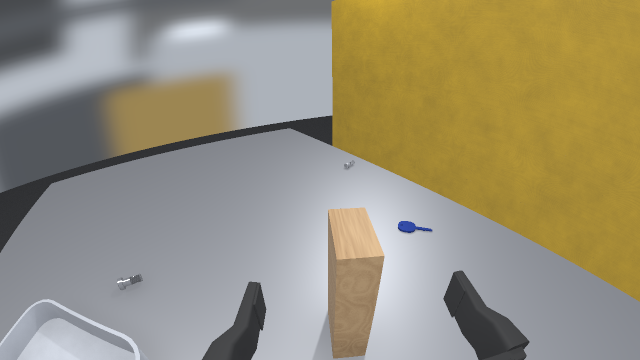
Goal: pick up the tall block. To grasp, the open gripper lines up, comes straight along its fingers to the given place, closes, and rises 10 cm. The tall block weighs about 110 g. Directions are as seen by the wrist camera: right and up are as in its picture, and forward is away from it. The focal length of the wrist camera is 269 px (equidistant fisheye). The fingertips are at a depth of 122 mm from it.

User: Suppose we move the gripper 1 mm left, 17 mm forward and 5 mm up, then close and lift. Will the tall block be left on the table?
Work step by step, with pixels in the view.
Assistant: Open fingertips: (267, 275) and (434, 267)
Their height above the table: 117 mm
Way in: clear.
Between the pads: nothing. They close 10 mm short of it.
Answer: Yes

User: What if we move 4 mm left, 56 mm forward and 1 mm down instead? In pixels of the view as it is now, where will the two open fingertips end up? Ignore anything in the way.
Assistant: (274, 264) and (408, 259)

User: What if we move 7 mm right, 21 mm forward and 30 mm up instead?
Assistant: (281, 229) and (446, 222)
